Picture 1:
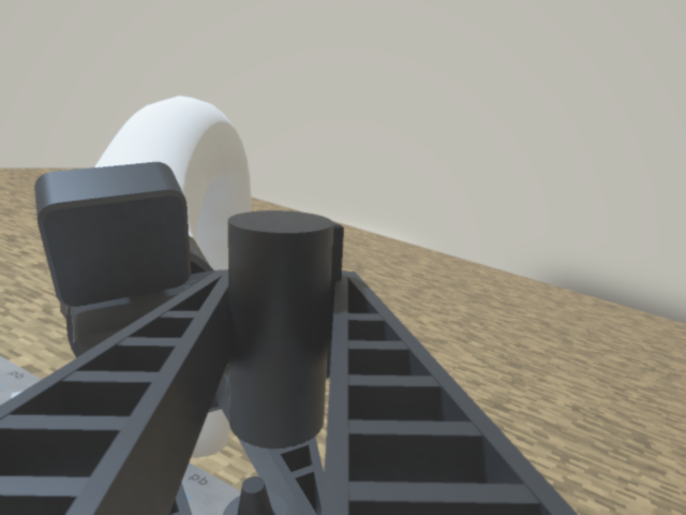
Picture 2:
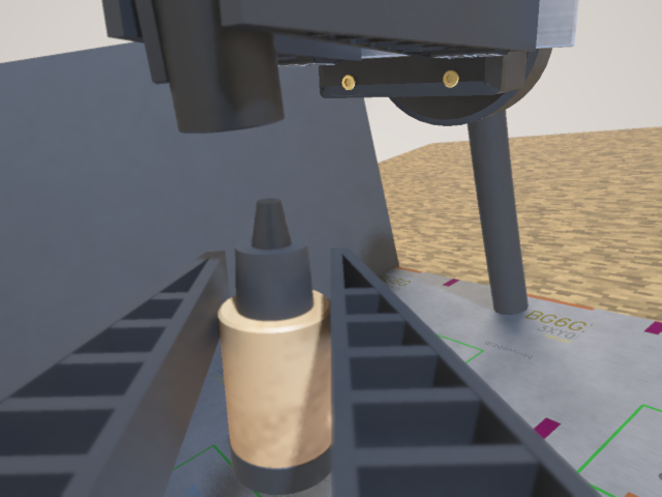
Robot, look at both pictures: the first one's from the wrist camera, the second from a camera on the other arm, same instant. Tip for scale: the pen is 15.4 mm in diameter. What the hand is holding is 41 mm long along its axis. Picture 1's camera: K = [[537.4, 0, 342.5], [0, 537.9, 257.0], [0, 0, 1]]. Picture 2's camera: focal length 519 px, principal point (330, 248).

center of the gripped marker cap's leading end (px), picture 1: (277, 420)
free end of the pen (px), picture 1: (253, 484)
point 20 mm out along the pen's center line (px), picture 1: (248, 402)
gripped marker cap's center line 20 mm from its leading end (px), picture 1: (279, 328)
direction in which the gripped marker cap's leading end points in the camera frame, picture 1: [-0.05, 0.96, 0.27]
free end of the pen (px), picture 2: (269, 200)
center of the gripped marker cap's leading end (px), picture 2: (232, 125)
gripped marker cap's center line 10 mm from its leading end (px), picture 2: (222, 65)
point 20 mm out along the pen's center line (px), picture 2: (262, 87)
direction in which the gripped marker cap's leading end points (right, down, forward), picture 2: [0.10, 0.93, 0.34]
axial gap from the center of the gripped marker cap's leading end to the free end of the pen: 13.8 mm
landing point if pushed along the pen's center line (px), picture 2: (238, 201)
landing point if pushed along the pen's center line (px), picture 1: (279, 475)

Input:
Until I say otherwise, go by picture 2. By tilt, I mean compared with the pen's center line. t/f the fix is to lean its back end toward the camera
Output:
false

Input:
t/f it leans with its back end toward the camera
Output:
true

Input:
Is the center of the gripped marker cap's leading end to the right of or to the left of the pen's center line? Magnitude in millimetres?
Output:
5.6 mm left

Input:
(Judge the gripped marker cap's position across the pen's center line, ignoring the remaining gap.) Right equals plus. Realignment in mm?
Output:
5.6 mm

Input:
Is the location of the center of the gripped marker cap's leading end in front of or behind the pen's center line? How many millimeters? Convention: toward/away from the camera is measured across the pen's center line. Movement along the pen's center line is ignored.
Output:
0.9 mm behind

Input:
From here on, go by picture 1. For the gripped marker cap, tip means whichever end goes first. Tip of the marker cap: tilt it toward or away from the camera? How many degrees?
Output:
Away, 5°

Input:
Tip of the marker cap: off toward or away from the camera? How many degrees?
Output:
Toward, 5°
